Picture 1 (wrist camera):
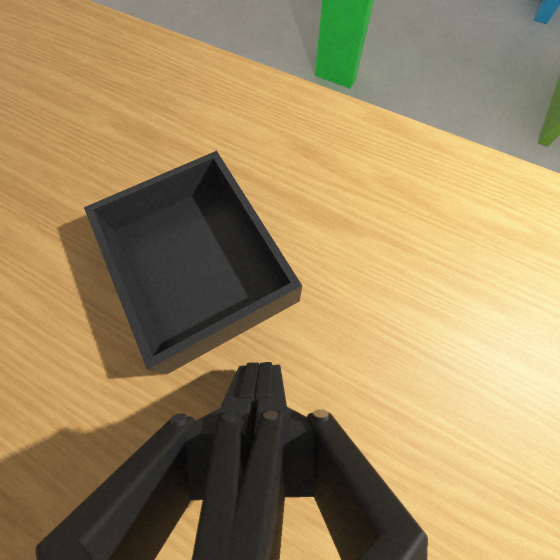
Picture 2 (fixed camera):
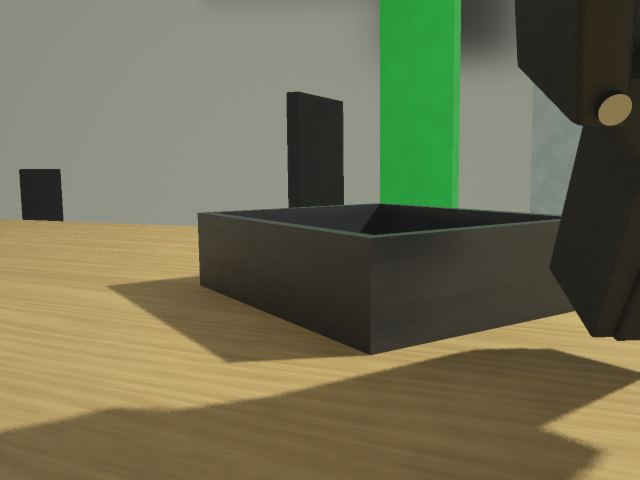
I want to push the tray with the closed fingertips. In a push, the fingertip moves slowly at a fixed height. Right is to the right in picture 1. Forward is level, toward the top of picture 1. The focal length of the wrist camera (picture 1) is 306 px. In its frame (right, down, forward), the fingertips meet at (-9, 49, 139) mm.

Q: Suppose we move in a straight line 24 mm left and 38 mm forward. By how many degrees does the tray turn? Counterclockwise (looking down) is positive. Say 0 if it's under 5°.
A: 0

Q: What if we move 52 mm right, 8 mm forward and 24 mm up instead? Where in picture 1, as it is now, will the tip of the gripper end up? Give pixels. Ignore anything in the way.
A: (391, 363)

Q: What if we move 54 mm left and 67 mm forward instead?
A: (162, 255)

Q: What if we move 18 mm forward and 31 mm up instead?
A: (255, 335)
